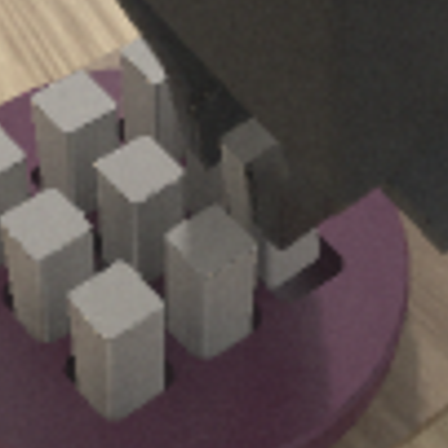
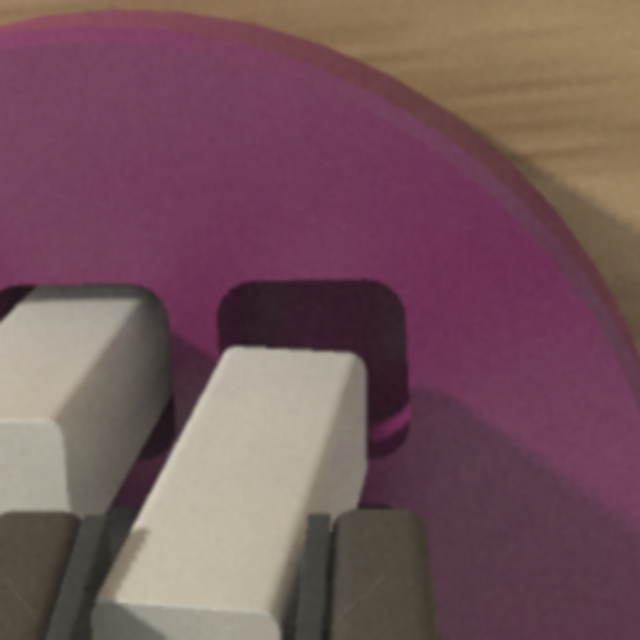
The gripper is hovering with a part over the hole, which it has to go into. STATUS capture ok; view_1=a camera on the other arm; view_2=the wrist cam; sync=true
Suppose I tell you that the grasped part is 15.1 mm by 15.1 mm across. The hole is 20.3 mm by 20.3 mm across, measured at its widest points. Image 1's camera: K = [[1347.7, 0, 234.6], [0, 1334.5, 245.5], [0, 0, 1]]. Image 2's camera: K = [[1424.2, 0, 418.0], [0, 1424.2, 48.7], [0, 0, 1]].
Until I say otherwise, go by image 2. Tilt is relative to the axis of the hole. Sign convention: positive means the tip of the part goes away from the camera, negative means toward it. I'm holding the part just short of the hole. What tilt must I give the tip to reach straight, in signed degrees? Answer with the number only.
7
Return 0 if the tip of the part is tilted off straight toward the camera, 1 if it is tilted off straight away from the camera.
0
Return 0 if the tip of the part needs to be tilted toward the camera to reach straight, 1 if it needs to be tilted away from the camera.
1
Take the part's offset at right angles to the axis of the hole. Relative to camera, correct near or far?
Near
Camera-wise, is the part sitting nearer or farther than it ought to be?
farther
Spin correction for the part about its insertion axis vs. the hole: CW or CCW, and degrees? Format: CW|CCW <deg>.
CCW 3
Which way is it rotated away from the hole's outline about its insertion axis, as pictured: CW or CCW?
CW
